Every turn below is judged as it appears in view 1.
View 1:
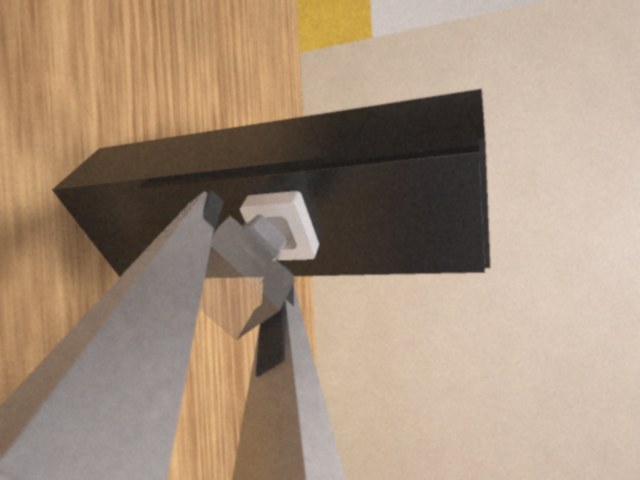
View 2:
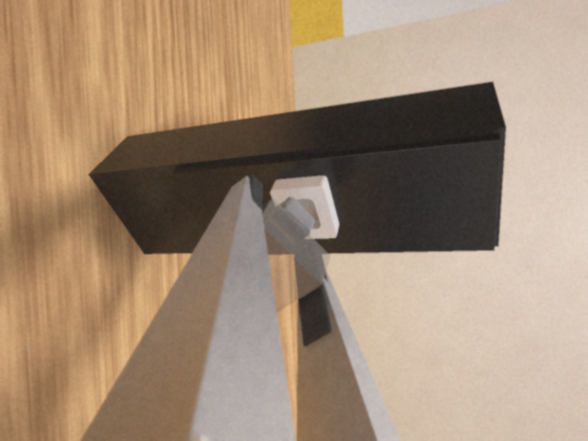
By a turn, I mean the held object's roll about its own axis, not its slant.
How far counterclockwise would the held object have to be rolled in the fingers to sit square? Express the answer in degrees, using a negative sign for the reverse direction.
-10
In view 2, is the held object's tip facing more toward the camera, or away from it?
away
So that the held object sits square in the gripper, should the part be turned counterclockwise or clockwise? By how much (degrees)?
clockwise, 10°
